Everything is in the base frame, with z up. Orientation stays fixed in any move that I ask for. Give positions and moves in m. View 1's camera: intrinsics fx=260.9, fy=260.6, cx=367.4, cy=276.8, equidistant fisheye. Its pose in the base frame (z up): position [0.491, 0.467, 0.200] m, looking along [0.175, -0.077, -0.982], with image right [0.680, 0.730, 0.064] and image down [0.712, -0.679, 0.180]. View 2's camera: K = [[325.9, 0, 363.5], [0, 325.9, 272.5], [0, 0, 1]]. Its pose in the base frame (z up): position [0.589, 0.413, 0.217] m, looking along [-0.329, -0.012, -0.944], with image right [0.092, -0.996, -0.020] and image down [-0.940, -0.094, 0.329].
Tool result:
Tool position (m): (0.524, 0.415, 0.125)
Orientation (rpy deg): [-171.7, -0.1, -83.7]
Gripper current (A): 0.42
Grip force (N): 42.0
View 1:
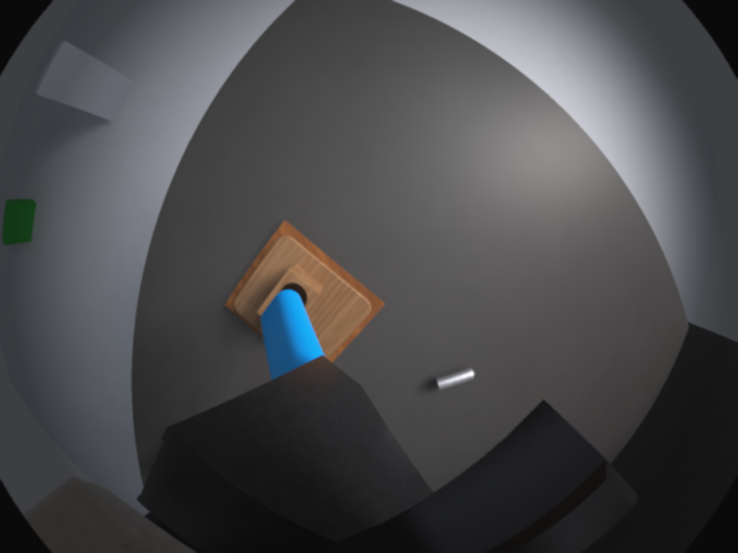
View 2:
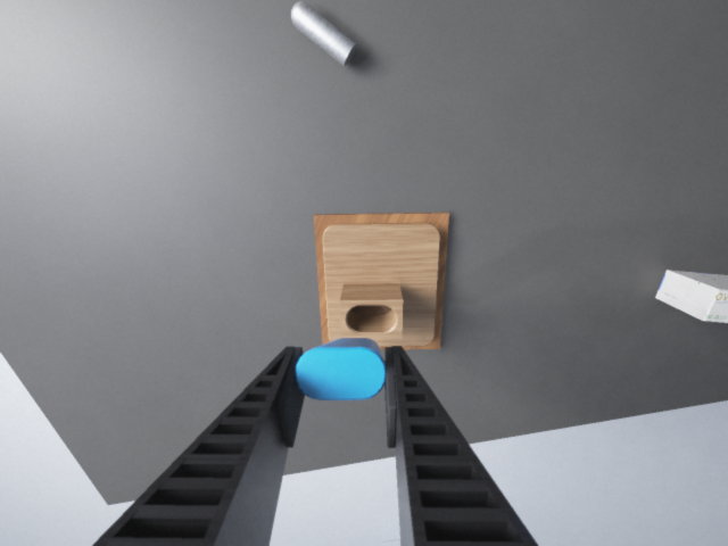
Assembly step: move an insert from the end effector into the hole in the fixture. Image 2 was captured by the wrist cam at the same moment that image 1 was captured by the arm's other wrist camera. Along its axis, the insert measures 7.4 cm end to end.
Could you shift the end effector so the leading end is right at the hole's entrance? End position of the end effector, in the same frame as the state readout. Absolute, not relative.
(0.526, 0.406, 0.090)
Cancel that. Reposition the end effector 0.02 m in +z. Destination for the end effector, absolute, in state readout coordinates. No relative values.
(0.524, 0.415, 0.145)
